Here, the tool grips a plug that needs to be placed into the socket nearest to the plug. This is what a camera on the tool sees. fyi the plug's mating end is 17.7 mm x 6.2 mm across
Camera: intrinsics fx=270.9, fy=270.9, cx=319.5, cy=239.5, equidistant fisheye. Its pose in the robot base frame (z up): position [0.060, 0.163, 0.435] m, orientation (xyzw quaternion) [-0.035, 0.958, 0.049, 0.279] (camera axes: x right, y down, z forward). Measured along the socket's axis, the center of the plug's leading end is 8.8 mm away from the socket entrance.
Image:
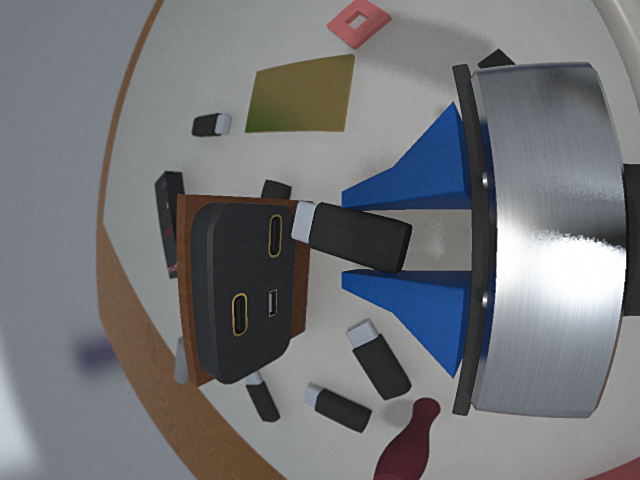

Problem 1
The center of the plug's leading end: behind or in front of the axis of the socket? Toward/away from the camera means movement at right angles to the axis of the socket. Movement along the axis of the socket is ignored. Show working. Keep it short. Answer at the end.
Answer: Tip at (298, 219), socket at (275, 236)
Gap along the axis ≈ 8.8 mm
Pushed straight in, it lands at (283, 218)
Its miss has a component of 5.5 px away from the viewer
Scale that way ≈ 1.39 px/mm
Offset = 5.5 / 1.39 = 4.0 mm
Answer: Behind
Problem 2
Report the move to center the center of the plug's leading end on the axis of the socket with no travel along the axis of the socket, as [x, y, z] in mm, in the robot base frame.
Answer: [0.3, 8.2, 5.0]
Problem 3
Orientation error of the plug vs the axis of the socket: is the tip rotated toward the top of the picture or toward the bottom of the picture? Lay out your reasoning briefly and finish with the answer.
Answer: Tip at (298, 219)
50 mm back along its center line: (404, 249)
If it were straight, that would be at (407, 233)
The difference has a component of 16.8 px toward the bottom of the picture
At about 2.71 px/mm, that's 16.8 / 2.71 = 6.2 mm
Its tail end leans asin(6.2 / 50) = 7° that way, so its tip points toward the top of the picture
Answer: Up
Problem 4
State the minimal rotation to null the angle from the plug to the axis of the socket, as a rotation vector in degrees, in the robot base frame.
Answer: [0, 0, 7]
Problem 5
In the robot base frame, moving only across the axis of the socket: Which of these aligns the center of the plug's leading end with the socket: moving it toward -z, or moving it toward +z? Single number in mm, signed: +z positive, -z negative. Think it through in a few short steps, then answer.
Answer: Move toward the bottom of the picture ≈ 8.7 mm, along [0.04, 0.99, 0.13]
Move away from the viewer ≈ -4.0 mm, along [0.00, 0.13, -0.99]
z: 8.7 × 0.13 + -4.0 × -0.99 = 5.1 mm
Answer: +5.1
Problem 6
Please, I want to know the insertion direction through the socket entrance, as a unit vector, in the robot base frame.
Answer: [1.00, -0.04, 0.00]
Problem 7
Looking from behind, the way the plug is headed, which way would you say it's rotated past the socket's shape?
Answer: Clockwise.
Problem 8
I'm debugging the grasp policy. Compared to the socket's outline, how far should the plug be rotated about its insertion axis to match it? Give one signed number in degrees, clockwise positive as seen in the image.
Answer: -4°
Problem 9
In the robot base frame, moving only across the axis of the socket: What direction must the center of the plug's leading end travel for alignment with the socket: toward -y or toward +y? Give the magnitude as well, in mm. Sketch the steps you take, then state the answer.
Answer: Move toward the bottom of the picture ≈ 8.7 mm, along [0.04, 0.99, 0.13]
Move away from the viewer ≈ -4.0 mm, along [0.00, 0.13, -0.99]
y: 8.7 × 0.99 + -4.0 × 0.13 = 8.1 mm
Answer: +y, 8.1 mm
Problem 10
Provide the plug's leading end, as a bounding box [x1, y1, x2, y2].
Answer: [291, 200, 305, 238]
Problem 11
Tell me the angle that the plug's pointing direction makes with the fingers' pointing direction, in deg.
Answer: 16°
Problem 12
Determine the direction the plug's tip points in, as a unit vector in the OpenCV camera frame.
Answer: [-0.82, -0.25, 0.51]
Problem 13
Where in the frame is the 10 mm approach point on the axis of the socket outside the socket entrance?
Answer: (292, 238)
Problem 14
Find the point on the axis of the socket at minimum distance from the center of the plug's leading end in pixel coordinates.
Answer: (290, 238)
